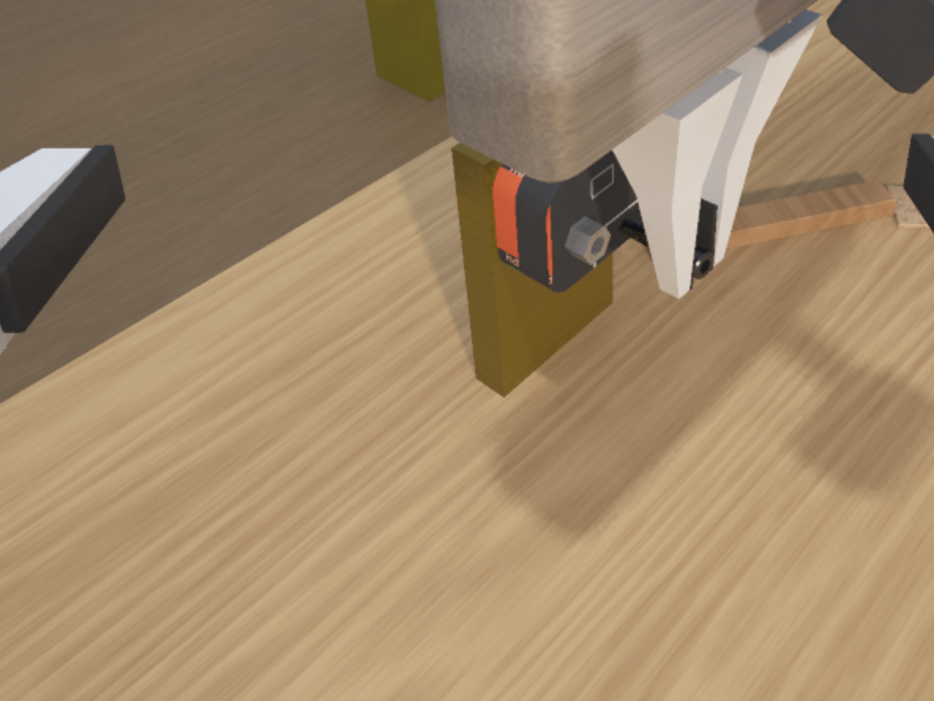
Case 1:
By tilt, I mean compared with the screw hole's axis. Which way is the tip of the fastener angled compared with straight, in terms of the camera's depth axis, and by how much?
Away from the camera, 5°

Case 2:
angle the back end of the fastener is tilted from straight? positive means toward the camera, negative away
+5°

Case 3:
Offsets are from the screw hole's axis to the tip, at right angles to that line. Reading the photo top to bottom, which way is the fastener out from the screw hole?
Toward the top

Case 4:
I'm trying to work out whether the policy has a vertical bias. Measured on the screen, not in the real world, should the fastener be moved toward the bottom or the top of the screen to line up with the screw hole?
Bottom

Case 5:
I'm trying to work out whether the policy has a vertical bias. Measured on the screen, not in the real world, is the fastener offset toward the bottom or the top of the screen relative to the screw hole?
Top
